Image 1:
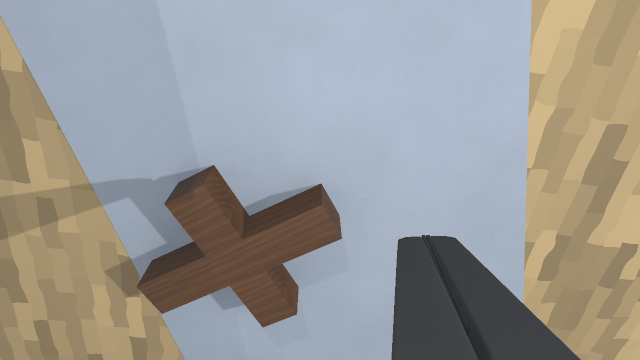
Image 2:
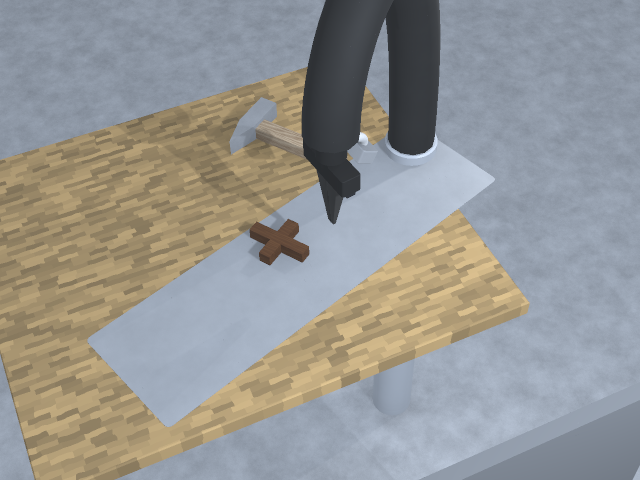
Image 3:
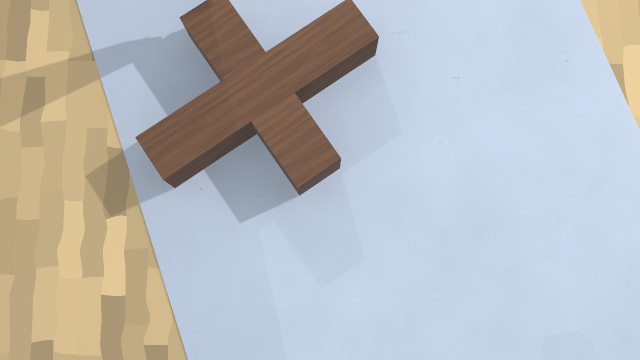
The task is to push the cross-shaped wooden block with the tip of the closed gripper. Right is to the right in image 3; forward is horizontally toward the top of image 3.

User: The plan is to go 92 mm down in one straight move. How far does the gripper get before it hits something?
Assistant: About 86 mm
